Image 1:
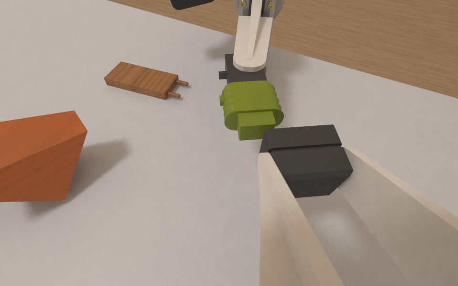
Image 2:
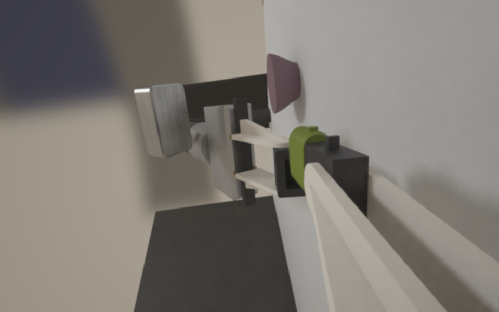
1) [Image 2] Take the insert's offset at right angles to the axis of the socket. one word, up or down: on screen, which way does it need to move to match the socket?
down
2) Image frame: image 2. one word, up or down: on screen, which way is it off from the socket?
up
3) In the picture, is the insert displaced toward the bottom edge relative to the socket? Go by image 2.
No
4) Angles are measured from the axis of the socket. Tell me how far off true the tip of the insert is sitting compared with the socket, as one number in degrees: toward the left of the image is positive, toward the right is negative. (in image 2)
6°
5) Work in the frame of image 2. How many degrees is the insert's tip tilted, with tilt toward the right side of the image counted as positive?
-6°
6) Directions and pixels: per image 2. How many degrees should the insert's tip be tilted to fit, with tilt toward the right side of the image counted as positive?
6°
